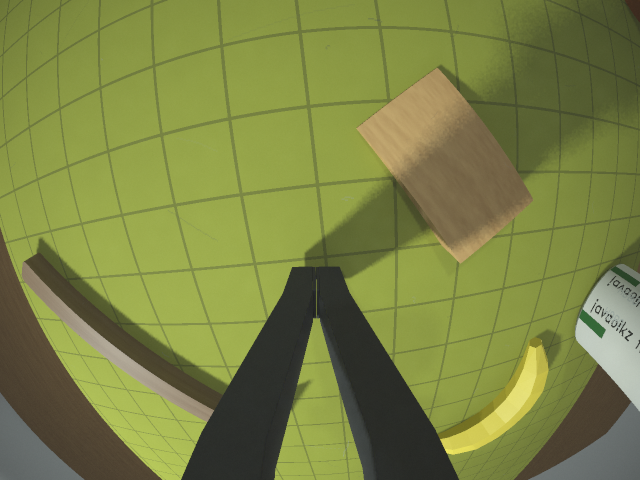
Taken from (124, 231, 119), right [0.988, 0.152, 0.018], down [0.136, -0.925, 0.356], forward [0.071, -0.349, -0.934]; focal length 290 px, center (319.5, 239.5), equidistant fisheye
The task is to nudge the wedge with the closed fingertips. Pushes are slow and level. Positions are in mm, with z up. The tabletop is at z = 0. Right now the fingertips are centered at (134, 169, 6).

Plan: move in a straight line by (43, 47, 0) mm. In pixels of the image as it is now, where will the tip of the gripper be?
(433, 193)

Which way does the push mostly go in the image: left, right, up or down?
right

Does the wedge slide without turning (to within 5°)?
Yes.

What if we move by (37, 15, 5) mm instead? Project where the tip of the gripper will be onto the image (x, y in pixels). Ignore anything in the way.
(405, 265)

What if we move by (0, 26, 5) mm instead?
(325, 228)
